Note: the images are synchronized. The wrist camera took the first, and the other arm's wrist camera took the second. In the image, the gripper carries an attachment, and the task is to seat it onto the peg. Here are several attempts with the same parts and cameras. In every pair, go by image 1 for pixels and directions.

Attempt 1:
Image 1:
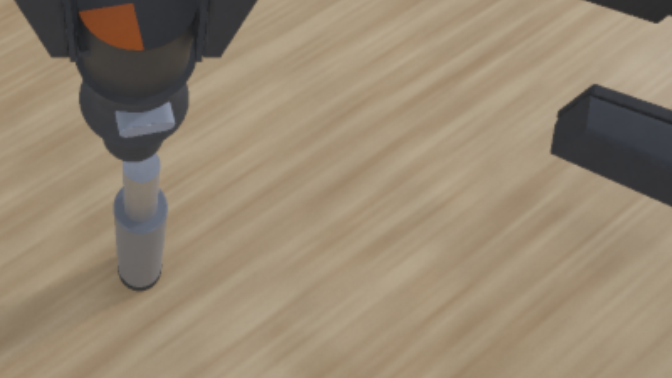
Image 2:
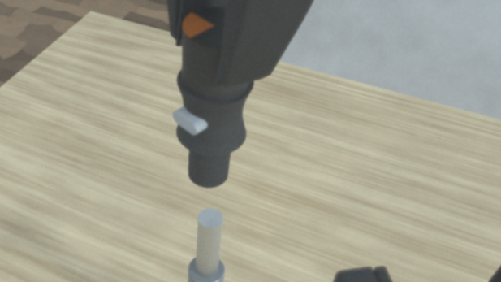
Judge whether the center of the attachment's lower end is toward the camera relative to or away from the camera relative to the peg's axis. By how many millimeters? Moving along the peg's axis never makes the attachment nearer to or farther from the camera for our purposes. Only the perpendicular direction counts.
Toward, 1.1 mm

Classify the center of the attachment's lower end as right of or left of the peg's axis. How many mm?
Left, 2.0 mm

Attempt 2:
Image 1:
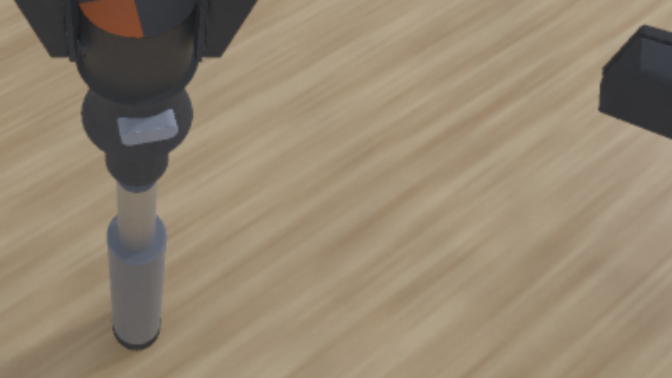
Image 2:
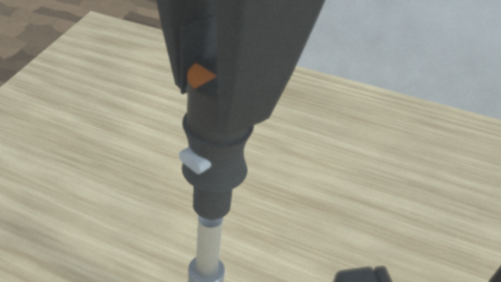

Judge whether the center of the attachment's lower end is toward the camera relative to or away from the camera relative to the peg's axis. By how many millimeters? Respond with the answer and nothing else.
0.0 mm

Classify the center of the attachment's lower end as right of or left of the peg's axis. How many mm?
0.0 mm
